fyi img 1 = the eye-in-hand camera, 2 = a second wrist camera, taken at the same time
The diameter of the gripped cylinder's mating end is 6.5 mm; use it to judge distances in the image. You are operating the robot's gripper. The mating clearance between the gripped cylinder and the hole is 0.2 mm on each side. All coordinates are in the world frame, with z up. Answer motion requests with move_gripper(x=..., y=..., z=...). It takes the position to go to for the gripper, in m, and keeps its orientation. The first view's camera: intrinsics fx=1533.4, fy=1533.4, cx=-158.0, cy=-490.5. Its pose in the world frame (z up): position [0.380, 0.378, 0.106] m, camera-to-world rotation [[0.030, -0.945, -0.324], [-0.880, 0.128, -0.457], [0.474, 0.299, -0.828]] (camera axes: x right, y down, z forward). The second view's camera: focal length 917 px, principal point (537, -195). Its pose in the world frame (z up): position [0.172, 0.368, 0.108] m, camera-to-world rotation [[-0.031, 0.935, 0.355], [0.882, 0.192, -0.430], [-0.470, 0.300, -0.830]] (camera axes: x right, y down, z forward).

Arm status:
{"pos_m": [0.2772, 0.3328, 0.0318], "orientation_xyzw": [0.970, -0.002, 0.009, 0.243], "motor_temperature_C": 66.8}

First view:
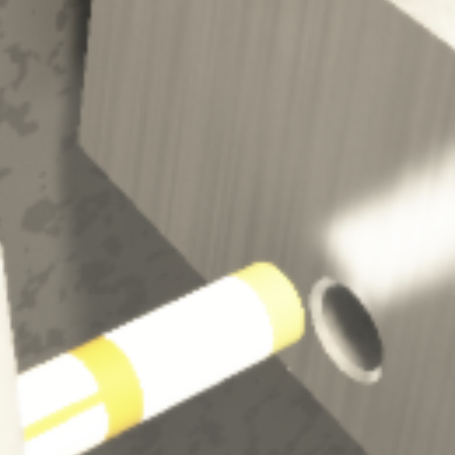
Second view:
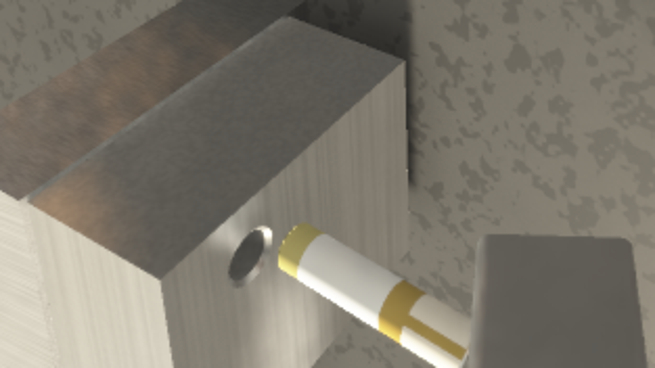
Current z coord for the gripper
0.0318 m
